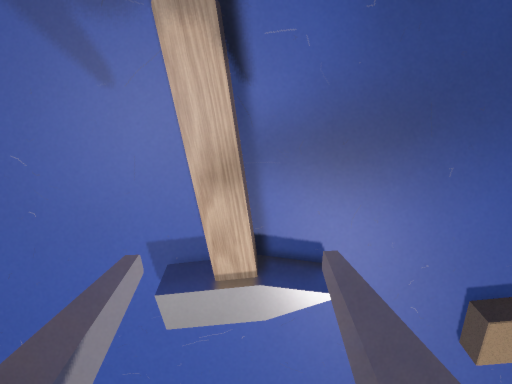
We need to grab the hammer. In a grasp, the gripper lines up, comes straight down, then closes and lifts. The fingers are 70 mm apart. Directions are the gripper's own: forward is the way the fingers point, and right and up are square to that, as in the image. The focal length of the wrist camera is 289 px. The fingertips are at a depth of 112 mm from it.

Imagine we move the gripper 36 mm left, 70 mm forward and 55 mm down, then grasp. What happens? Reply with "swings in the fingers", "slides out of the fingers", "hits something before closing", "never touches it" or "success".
hits something before closing

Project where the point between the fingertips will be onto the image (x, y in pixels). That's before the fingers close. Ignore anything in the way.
(191, 262)
